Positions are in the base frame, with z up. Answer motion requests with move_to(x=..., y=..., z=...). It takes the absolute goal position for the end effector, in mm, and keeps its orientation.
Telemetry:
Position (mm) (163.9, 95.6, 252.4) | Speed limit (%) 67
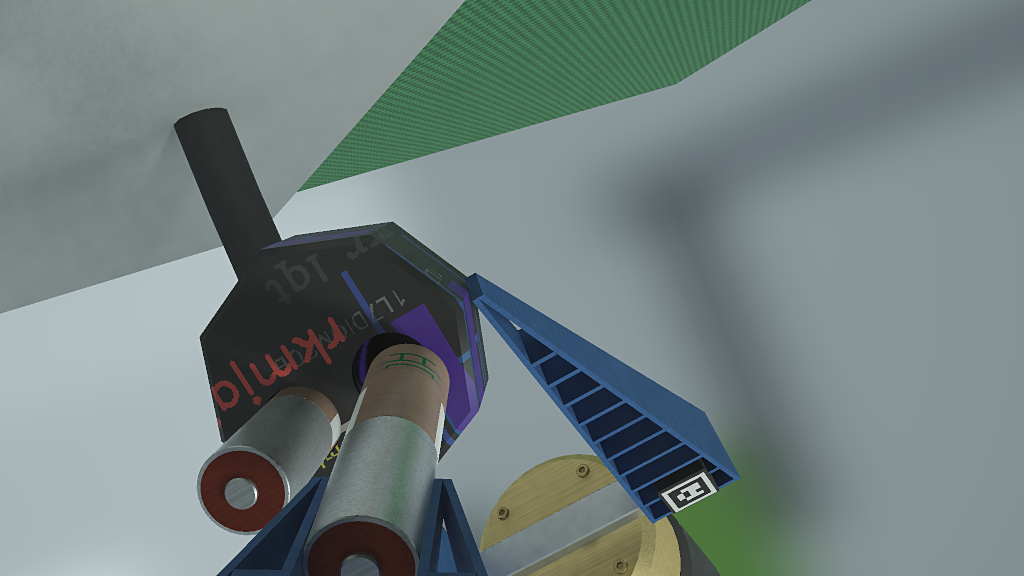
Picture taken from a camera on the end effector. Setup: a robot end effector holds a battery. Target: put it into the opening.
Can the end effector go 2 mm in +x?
move_to(x=165.9, y=95.6, z=252.4)
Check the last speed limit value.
67%
